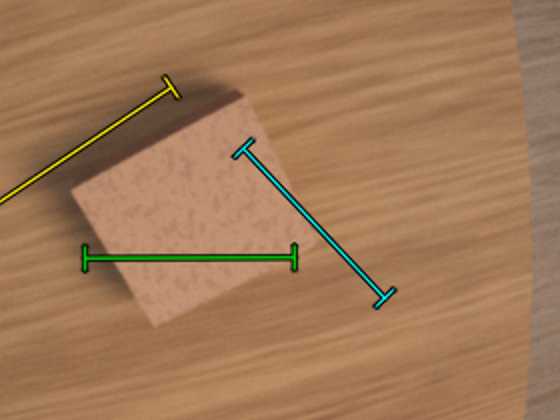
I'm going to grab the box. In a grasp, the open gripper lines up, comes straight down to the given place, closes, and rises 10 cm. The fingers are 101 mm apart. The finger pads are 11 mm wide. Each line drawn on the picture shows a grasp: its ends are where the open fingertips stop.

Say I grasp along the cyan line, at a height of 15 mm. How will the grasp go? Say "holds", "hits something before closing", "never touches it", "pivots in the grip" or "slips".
hits something before closing
